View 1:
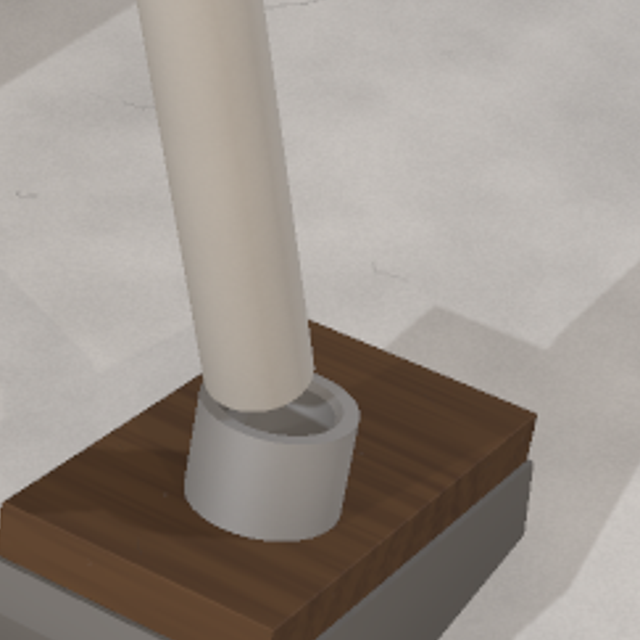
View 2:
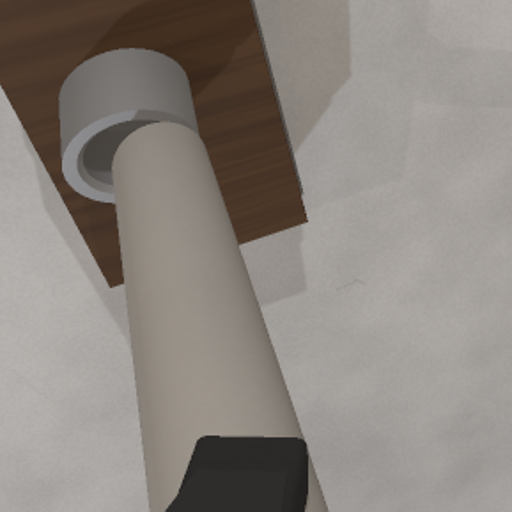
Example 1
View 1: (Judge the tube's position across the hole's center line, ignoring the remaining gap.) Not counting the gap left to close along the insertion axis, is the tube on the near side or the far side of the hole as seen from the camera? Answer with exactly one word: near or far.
far
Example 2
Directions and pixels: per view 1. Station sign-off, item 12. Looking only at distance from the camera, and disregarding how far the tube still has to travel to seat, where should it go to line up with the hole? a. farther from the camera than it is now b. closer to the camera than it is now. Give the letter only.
b
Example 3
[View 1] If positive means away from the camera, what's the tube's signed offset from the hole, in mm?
+2.1 mm
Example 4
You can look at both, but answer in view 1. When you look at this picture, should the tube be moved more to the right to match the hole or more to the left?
right
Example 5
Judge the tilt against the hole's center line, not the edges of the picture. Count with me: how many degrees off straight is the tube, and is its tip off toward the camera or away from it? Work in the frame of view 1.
17 degrees, away from the camera.
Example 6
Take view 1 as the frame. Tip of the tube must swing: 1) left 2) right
1
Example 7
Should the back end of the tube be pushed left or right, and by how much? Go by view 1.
Right, 14°
